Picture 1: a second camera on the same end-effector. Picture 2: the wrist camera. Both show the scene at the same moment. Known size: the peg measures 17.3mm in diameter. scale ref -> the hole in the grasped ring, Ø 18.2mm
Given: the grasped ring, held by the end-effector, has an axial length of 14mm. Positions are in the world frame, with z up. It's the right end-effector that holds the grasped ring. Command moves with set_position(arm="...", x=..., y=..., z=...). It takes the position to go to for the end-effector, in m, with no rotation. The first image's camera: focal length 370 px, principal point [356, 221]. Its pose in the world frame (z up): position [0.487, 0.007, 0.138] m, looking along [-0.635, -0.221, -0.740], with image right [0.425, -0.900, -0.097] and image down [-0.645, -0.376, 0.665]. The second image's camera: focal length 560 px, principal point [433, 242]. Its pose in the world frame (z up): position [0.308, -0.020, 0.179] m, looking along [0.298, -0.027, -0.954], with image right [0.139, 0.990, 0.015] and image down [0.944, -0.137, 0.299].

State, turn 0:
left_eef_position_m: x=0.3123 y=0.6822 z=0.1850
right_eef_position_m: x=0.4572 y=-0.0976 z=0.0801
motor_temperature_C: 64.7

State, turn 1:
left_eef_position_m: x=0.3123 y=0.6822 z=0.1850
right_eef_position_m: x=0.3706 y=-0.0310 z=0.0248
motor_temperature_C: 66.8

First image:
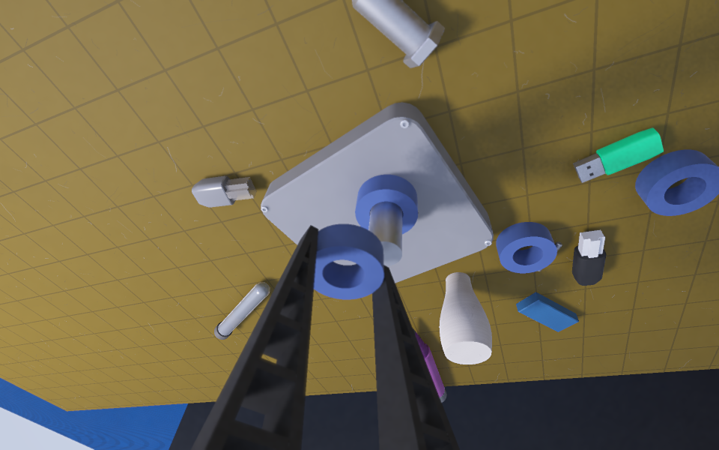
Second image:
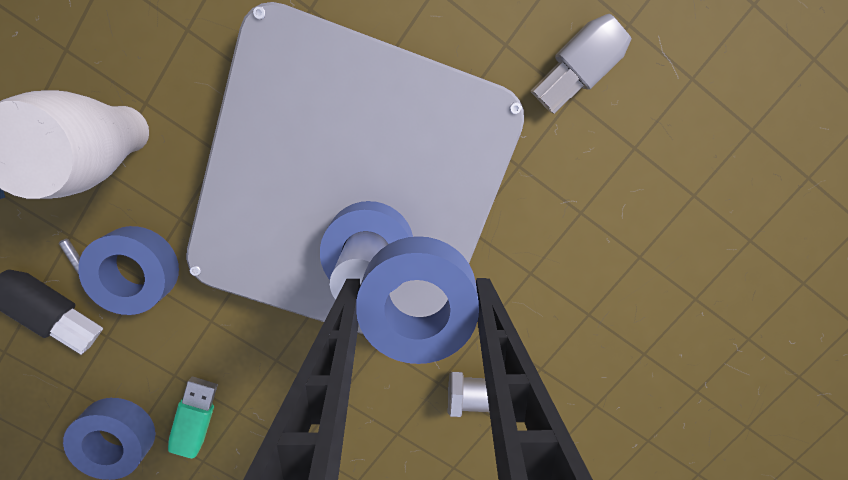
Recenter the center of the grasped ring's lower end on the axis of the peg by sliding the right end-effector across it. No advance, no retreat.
set_position(arm="right", x=0.3697, y=-0.0505, z=0.0248)
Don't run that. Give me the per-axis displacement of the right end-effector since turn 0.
x=-0.0866 y=0.0666 z=-0.0553
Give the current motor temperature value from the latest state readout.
66.8 C
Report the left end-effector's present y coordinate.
0.6822
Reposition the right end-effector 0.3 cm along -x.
set_position(arm="right", x=0.3676, y=-0.0310, z=0.0248)
